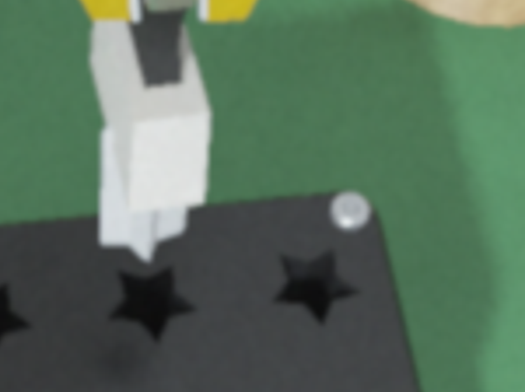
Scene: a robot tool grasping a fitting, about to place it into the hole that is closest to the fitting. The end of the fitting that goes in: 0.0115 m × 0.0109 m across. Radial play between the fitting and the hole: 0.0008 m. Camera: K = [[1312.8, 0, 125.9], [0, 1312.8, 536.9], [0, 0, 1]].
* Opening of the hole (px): [150, 301]
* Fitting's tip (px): [138, 227]
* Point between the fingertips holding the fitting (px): [169, 2]
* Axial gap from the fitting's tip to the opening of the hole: 20 mm
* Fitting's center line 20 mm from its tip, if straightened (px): [147, 136]
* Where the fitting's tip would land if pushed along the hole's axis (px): [132, 302]

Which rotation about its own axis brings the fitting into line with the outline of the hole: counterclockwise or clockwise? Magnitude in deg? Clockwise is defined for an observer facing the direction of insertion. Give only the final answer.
3° clockwise

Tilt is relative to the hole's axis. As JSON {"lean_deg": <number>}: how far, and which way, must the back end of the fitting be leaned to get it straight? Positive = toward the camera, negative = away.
{"lean_deg": 4}

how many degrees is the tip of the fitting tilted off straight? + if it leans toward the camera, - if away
+4°

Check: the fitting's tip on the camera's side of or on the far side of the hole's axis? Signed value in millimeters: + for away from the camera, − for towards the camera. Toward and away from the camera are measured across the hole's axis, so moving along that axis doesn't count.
-1

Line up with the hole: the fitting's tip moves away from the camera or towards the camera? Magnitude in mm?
1 mm away
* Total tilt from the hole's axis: 4°
